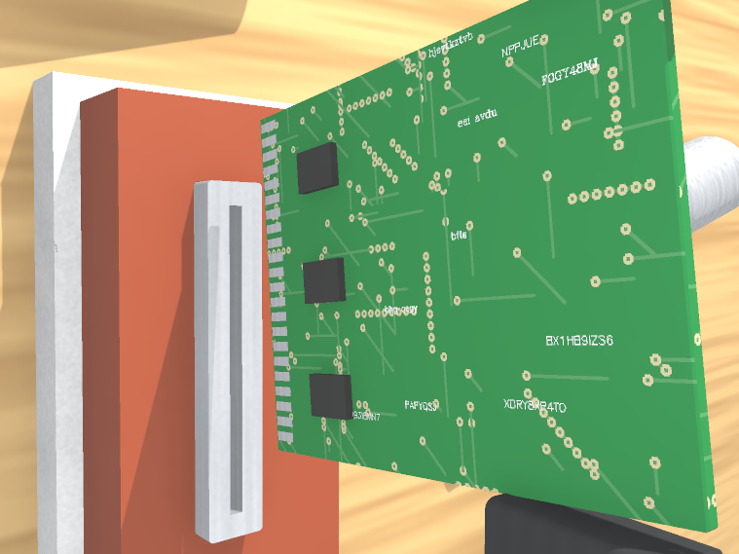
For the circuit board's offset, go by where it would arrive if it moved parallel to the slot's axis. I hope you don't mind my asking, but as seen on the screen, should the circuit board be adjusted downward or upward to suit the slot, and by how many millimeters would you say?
Downward, 11.7 mm

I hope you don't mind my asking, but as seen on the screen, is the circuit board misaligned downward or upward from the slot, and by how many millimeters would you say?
Upward, 11.7 mm

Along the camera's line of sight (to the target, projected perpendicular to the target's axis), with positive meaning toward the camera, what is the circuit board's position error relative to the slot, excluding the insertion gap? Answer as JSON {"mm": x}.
{"mm": 2.3}

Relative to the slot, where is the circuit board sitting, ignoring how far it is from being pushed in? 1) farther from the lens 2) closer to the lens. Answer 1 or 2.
2

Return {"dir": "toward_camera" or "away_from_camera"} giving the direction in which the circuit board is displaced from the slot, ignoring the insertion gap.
{"dir": "toward_camera"}

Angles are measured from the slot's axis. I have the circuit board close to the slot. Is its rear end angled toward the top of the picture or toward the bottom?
Top

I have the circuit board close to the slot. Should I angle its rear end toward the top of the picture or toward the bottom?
Bottom

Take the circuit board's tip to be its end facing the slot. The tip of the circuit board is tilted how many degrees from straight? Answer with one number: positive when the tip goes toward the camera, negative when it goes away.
-2.3°
